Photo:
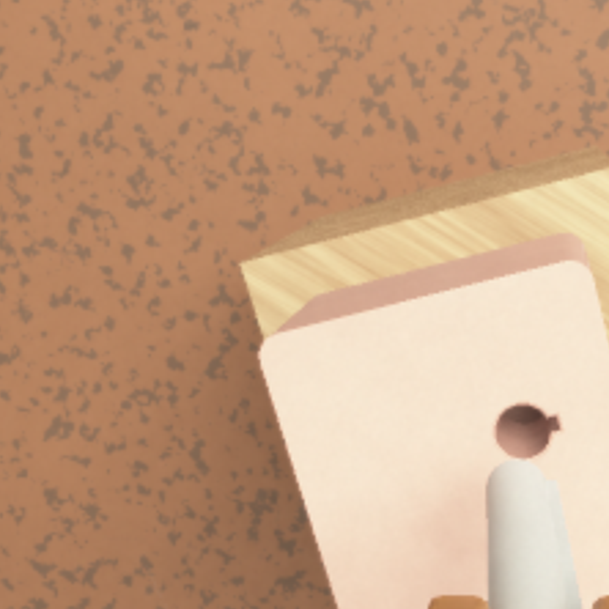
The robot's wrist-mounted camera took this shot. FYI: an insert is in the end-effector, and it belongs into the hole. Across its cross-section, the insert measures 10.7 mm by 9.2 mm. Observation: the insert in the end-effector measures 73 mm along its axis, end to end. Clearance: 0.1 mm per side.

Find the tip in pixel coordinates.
(516, 488)
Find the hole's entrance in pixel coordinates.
(522, 432)
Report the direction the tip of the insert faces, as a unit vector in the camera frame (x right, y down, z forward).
[-0.04, -0.31, 0.95]
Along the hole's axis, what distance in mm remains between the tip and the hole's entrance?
Can't tell exactly when looking along the axis: about 17 to 41 mm. A look from the side would help.
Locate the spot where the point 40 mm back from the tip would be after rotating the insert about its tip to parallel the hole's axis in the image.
(510, 578)
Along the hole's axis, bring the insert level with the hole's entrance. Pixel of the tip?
(519, 444)
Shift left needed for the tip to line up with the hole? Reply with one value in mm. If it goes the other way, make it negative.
-1
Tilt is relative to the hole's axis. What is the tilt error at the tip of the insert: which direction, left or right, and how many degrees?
Left, 2°
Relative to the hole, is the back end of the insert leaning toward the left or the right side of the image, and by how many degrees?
Toward the right side, 2 degrees
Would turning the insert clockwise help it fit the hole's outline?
No.
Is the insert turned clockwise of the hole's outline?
Yes.
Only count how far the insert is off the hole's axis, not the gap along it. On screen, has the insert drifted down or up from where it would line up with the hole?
Down
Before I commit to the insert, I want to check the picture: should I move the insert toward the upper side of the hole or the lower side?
Move it toward the upper side in the picture.
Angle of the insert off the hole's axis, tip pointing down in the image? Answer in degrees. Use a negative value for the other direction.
0
